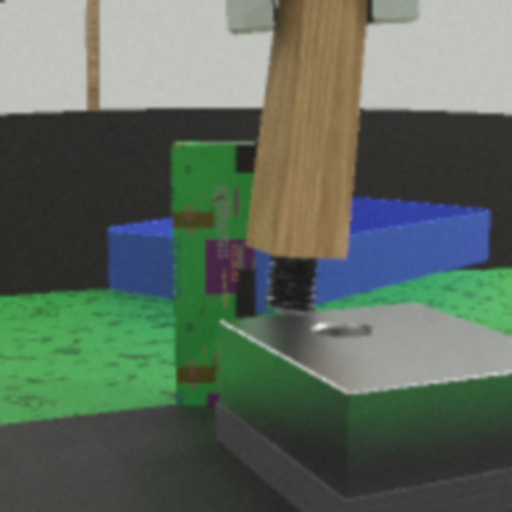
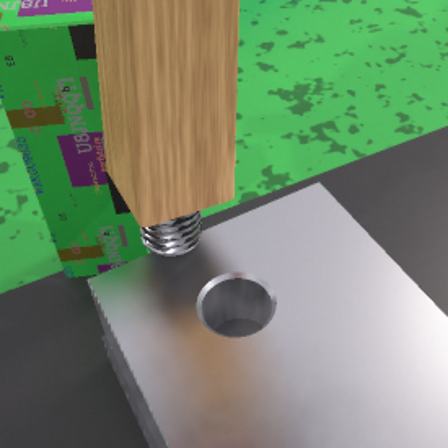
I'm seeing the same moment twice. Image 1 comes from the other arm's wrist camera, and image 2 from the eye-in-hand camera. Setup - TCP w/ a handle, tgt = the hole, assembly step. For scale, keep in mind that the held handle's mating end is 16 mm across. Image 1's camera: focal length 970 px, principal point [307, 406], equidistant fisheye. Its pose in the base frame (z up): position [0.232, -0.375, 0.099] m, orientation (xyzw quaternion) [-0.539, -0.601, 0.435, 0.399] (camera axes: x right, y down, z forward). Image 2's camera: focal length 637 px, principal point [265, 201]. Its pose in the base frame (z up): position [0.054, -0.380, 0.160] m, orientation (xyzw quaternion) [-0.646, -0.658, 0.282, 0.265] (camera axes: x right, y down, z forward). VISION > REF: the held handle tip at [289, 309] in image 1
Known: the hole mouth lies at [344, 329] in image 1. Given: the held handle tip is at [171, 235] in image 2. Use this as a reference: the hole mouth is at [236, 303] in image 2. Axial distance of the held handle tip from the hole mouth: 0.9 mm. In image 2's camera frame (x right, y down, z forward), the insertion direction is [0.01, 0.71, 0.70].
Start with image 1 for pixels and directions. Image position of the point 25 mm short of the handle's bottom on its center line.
[297, 228]
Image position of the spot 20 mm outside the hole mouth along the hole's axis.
[345, 260]
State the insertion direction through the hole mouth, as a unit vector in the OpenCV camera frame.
[-0.01, 0.95, 0.30]
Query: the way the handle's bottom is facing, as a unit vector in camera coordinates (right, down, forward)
[-0.11, 0.96, 0.27]
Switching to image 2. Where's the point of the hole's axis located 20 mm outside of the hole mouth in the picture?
[232, 247]
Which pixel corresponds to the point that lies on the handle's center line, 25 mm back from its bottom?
[168, 159]
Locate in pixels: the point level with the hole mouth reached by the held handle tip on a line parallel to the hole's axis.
[171, 237]
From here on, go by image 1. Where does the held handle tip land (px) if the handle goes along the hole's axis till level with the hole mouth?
[289, 312]
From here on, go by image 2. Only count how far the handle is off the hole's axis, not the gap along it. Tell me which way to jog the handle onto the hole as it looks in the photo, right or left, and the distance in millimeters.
Right, 13.8 millimeters
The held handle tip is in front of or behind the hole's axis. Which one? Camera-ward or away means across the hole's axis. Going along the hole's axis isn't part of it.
Behind
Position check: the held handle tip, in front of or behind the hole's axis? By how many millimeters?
23.9 mm behind
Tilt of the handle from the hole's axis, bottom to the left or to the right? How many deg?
6° left
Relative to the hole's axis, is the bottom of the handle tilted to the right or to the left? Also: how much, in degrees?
6° left
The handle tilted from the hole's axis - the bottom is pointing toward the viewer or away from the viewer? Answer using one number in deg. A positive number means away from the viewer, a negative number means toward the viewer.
-1
